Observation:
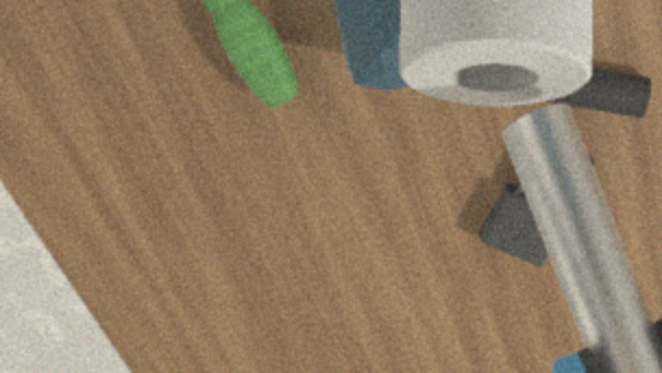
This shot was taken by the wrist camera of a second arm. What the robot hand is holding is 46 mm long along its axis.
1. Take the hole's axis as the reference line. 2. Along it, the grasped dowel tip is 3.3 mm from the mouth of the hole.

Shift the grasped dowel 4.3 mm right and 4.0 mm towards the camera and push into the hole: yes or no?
No. That move goes the wrong way. Swing the grasped dowel's rear end 22.0° left, pivoting on its leading end. Move the grasped dowel 4.3 mm left and 4.0 mm towards the camera. Then push it straight in.
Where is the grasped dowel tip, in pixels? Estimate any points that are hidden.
[535, 121]
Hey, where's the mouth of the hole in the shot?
[495, 78]
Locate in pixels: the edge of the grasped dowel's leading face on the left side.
[501, 134]
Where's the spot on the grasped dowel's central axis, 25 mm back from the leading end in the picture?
[619, 336]
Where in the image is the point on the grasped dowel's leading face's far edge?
[534, 130]
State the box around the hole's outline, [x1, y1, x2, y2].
[452, 63, 538, 91]
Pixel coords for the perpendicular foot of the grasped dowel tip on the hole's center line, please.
[495, 110]
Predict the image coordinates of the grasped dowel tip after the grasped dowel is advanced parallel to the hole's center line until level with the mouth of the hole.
[535, 90]
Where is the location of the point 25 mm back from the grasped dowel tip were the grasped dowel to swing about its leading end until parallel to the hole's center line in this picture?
[533, 352]
